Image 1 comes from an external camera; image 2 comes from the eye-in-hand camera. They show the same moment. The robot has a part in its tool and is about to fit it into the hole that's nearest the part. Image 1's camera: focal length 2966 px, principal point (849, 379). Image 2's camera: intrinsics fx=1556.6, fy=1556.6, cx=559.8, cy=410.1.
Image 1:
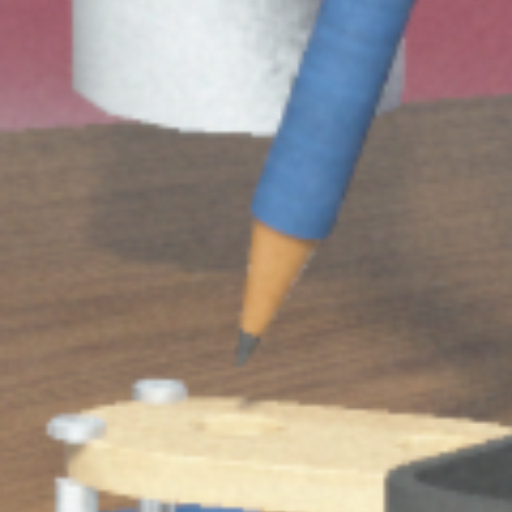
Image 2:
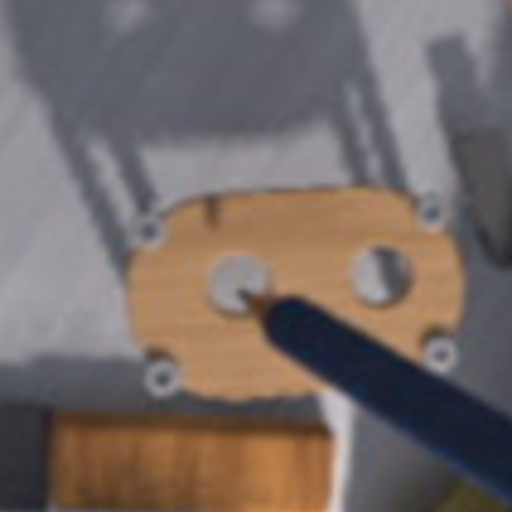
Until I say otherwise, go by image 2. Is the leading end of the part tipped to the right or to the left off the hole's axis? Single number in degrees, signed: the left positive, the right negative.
20
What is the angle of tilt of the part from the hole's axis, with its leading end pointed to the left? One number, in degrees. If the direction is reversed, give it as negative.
20
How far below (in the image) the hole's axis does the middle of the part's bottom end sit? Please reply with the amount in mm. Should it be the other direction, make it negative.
0
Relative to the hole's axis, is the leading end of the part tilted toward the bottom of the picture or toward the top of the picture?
Up
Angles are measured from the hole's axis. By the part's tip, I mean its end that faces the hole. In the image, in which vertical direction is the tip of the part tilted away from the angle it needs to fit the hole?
Up
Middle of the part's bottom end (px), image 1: (239, 364)
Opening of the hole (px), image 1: (239, 424)
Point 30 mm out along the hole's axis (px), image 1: (246, 189)
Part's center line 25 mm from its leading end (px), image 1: (301, 191)
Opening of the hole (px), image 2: (238, 285)
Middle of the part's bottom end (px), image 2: (239, 292)
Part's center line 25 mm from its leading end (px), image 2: (300, 330)
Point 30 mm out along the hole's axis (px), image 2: (245, 306)
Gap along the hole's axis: 8 mm
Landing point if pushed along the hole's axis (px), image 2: (238, 287)
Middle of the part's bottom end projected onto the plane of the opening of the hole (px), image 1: (237, 425)
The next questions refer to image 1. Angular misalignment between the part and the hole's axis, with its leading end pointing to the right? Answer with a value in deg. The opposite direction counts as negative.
-16
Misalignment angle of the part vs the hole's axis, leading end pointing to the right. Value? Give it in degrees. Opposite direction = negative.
-16
